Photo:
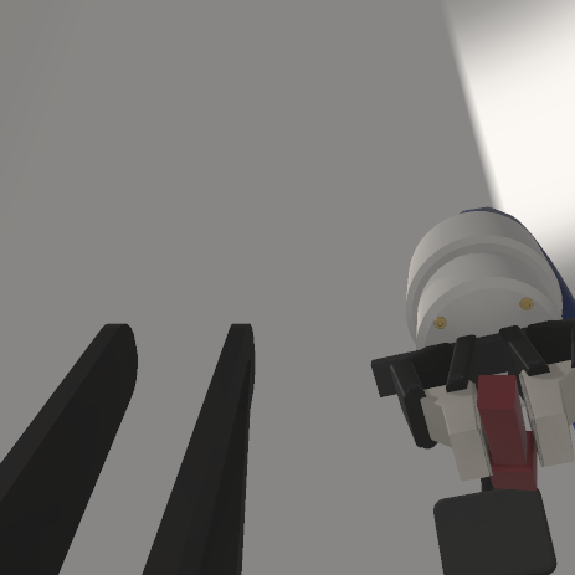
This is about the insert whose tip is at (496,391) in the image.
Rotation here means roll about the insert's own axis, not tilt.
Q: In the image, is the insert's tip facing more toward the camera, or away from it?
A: Toward

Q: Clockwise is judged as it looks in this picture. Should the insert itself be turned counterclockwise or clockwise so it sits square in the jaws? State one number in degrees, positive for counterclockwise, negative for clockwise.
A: 13

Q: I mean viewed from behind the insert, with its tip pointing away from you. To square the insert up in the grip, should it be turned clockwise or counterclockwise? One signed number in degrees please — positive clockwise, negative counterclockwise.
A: 13
